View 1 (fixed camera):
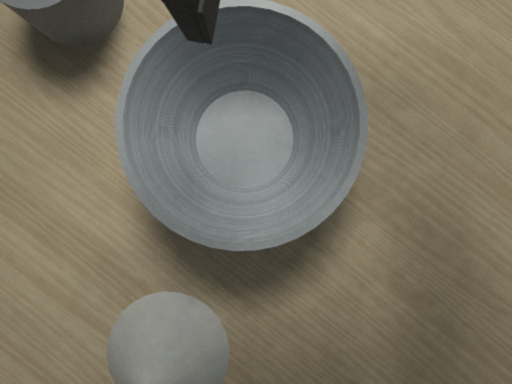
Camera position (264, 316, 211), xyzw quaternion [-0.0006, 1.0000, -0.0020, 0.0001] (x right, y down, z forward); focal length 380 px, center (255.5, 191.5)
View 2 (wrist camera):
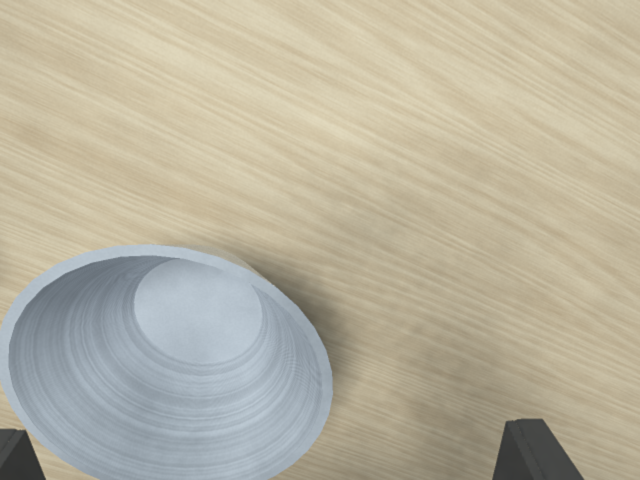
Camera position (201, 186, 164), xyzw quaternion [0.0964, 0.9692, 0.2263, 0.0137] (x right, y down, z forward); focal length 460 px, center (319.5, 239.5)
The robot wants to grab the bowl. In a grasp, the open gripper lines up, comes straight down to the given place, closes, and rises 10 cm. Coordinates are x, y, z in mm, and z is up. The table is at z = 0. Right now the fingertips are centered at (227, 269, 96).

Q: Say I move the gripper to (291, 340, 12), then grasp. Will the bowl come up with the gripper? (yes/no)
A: no
